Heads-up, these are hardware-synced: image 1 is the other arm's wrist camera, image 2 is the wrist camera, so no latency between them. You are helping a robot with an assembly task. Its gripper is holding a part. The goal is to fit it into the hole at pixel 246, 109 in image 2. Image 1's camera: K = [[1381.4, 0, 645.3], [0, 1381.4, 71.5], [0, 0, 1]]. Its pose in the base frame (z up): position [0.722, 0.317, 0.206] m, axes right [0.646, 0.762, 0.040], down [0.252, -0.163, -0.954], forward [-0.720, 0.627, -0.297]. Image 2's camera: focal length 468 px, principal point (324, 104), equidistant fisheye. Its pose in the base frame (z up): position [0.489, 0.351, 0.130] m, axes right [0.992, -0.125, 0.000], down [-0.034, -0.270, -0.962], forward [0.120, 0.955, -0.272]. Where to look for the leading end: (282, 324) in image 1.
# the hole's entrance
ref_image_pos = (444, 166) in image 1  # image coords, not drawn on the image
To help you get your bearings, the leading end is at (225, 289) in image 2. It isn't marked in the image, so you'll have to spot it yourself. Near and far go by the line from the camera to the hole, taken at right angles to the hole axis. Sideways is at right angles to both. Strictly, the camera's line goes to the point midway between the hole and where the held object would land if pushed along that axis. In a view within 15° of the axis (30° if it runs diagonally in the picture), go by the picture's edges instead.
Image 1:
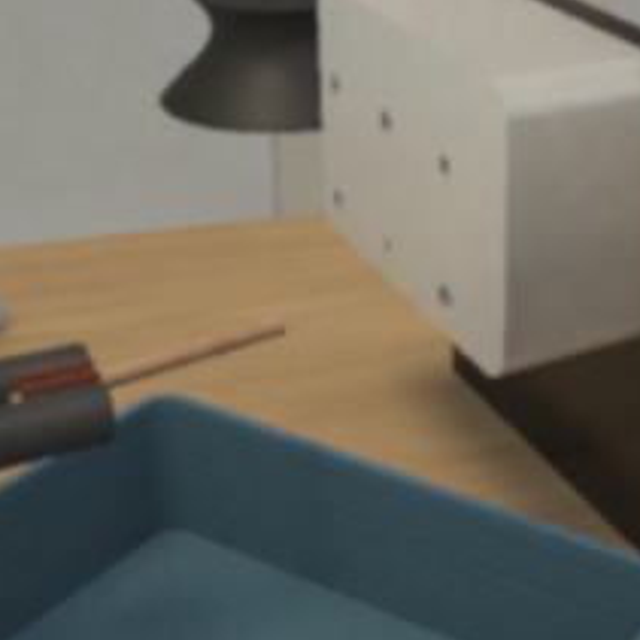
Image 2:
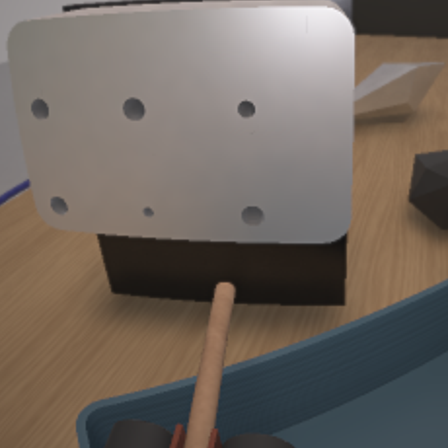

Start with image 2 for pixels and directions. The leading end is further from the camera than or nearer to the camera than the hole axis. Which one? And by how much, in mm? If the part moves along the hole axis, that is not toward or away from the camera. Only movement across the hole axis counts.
Further, 27.3 mm
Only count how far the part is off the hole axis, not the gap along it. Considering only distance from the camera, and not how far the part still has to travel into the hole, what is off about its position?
It is too far from the camera
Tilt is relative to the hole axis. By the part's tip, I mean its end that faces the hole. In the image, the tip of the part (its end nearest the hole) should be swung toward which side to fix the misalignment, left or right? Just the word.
right
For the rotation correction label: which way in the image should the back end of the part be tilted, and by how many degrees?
Left, 3°
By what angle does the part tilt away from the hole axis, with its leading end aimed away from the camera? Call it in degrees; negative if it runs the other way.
-2
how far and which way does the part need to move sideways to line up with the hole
10.0 mm left
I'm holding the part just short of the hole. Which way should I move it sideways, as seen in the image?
Left.
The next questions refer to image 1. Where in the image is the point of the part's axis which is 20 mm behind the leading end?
(186, 354)
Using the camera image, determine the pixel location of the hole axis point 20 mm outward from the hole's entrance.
(357, 182)
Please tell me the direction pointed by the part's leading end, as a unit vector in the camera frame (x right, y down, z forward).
[0.81, -0.19, 0.55]
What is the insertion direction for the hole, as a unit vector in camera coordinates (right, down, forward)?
[0.83, -0.13, 0.54]
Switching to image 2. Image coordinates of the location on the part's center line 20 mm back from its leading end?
(212, 359)
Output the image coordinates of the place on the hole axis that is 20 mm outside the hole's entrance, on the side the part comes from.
(232, 135)
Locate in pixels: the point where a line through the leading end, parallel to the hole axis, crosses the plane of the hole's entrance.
(248, 208)
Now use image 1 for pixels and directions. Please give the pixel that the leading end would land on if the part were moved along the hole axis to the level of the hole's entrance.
(442, 286)
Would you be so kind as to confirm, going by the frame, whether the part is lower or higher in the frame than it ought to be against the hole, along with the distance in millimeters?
Lower, 25.6 mm
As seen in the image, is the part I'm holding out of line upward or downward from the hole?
downward
